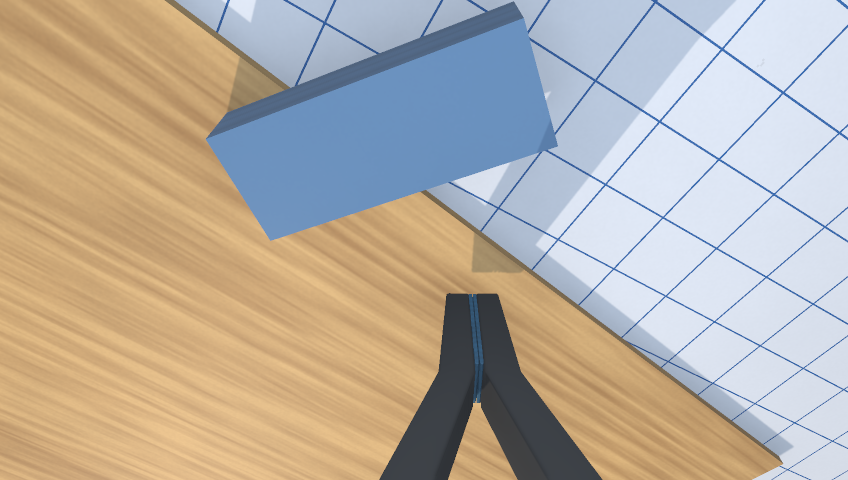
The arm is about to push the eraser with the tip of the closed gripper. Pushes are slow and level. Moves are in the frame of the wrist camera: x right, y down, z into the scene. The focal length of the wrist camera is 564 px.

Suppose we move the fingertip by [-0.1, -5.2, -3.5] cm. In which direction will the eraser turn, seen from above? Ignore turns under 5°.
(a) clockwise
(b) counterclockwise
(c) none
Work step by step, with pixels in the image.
The push goes from [471, 313] to [484, 16].
In the image, it goes mostly up.
The center of mass is at [384, 128].
The push's line passes right of the center of mass.
Pushing up, right of the center of mass, turns it counterclockwise.
Answer: b

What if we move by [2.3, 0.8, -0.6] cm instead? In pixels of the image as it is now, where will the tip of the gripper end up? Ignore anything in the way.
[585, 353]
